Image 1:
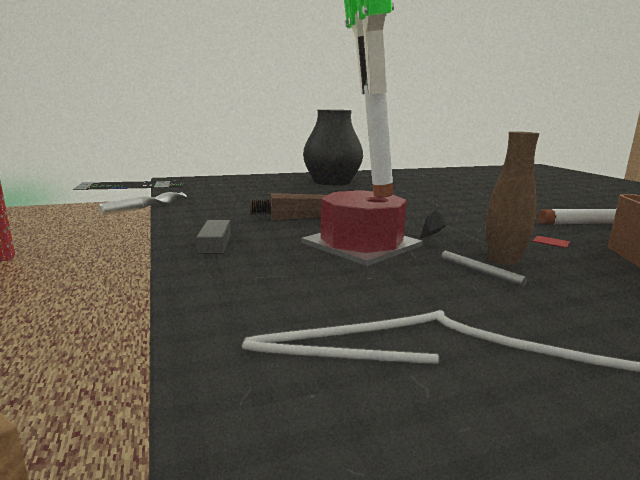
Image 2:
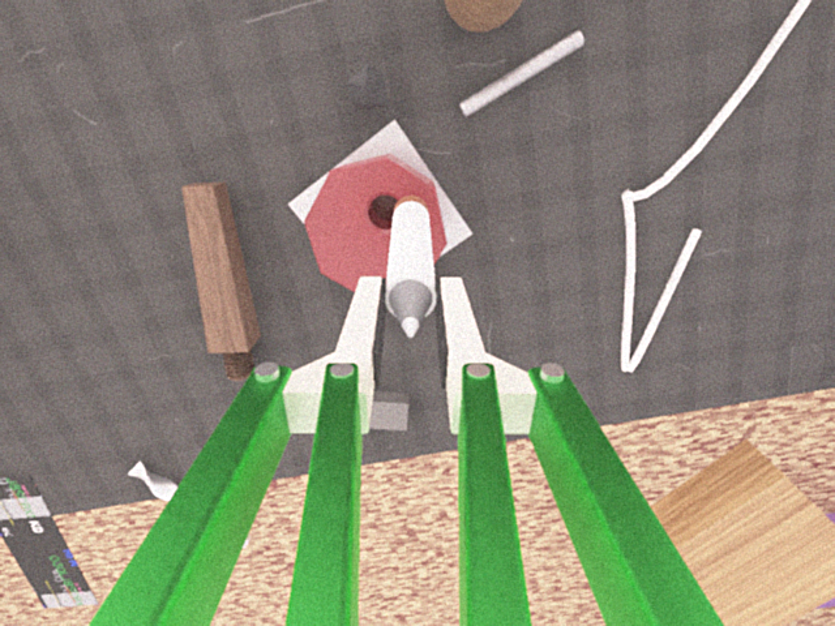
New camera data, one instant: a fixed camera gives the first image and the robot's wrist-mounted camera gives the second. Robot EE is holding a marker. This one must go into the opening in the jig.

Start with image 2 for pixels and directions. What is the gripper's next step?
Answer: Tilt the marker's tail end 8.6 deg up in the image, pivoting on its leading end. Shift the marker 11.8 mm left and 1.7 mm down in the image. Then guide it straight in.
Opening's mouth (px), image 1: (376, 199)
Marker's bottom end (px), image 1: (383, 195)
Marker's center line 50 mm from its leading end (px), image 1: (378, 127)
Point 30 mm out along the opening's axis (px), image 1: (379, 160)
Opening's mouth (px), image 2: (385, 213)
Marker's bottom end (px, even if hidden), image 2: (411, 211)
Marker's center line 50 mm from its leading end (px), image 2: (410, 257)
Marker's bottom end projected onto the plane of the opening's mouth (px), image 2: (411, 209)
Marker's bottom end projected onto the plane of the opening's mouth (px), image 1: (383, 203)
